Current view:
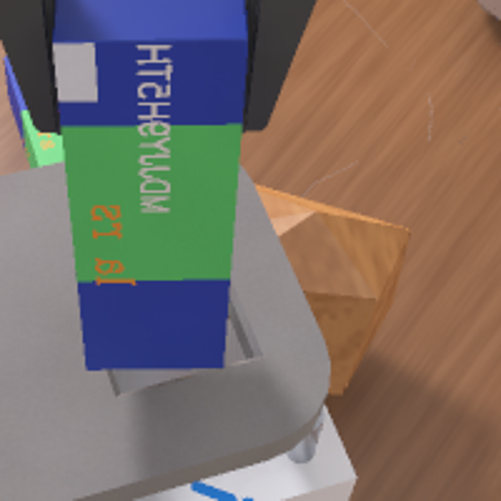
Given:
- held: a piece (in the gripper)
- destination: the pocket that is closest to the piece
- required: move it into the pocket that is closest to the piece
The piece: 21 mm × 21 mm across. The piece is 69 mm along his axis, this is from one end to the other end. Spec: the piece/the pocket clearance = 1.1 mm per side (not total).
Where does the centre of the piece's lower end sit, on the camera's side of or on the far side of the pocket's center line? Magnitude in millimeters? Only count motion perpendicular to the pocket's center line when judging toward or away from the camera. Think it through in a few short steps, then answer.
Leading end at (154, 312), pocket at (166, 313)
Gap along the axis ≈ 10.0 mm
Pushed straight in, it lands at (153, 343)
Its miss has a component of 30.4 px towards the camera
Scale that way ≈ 5.21 px/mm
Offset = 30.4 / 5.21 = 5.8 mm
So: Camera's side, 5.8 mm

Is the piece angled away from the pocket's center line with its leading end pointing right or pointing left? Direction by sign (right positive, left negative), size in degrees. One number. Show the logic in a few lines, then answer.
Leading end at (154, 312)
50 mm back along its center line: (151, 94)
If it were straight, that would be at (159, 103)
The difference has a component of 9.3 px left
At about 8.02 px/mm, that's 9.3 / 8.02 = 1.2 mm
Its back end leans asin(1.2 / 50) = 1° that way, so its leading end points right
So: 1

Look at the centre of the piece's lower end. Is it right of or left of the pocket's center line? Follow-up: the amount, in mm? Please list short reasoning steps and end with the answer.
Leading end at (154, 312), pocket at (166, 313)
Gap along the axis ≈ 10.0 mm
Pushed straight in, it lands at (153, 343)
Its miss has a component of 12.6 px left
Scale that way ≈ 6.01 px/mm
Offset = 12.6 / 6.01 = 2.1 mm
So: Left, 2.1 mm

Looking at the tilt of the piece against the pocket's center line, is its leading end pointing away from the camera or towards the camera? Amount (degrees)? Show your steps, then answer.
If it were straight, the piece would be seen about 31° from end-on
It's seen about 33° from end-on
Its back end leans 33 - 31 = 2° away from the camera, so its leading end points towards the camera
So: Towards, 2 degrees

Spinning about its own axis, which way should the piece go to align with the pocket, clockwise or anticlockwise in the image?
It should go anticlockwise.

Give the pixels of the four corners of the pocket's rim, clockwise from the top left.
(81, 275), (209, 242), (255, 353), (120, 390)

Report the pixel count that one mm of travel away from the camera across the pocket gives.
5.1

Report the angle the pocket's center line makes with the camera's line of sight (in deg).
31 degrees

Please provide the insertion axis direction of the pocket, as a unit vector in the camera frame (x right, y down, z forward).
[-0.01, 0.57, 0.82]

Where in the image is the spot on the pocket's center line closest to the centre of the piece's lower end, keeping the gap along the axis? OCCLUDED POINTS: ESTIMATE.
(168, 281)

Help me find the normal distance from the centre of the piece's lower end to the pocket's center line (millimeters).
6.2 mm
